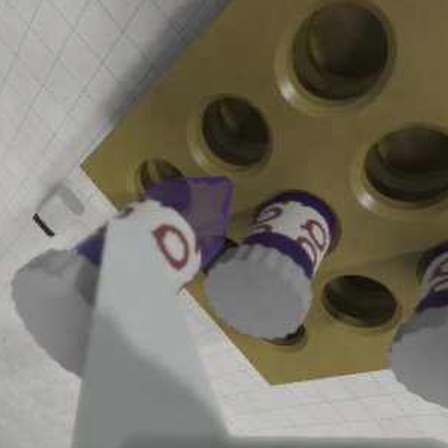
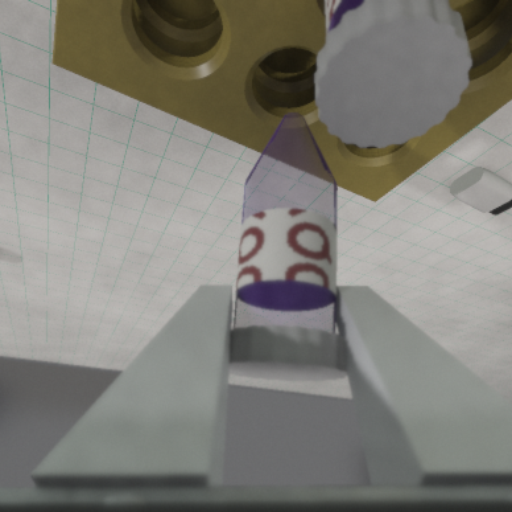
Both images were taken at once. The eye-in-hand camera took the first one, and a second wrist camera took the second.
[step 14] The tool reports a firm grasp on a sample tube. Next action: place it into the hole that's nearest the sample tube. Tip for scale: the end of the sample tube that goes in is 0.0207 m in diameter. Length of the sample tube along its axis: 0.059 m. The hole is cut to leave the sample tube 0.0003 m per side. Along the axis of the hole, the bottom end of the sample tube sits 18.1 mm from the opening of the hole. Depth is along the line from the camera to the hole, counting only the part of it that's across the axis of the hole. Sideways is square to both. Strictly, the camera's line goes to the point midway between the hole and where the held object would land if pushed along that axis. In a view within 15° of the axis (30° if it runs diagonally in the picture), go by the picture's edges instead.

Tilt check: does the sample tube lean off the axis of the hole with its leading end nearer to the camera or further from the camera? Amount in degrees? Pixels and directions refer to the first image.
0.3° further
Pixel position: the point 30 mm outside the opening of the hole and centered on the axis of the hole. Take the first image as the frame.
(176,196)
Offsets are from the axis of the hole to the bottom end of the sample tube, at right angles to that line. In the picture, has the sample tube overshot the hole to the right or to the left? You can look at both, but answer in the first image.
It has overshot to the right.
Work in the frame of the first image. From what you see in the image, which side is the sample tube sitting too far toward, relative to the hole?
The right
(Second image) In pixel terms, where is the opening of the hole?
(291,91)
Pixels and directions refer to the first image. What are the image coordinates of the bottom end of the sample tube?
(224,185)
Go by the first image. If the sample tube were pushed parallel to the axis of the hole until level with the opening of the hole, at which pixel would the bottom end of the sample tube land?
(251,152)
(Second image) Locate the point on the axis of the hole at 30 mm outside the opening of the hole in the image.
(291,182)
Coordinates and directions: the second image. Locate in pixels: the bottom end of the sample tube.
(293,120)
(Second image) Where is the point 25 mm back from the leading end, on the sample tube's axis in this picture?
(289,215)
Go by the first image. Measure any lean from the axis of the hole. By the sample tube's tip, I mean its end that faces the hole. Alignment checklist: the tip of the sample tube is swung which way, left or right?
right
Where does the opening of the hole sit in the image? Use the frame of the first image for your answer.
(227,140)
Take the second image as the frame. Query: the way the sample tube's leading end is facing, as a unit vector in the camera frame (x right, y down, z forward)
[0.06, -0.96, 0.27]
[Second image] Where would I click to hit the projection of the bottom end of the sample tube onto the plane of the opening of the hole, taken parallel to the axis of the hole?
(293,65)
